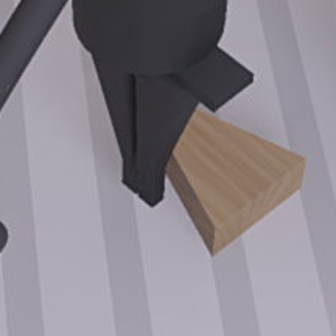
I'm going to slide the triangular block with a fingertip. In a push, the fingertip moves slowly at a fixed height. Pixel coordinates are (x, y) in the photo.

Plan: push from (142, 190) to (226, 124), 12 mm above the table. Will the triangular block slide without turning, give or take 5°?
No

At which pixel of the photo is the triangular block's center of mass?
(215, 168)
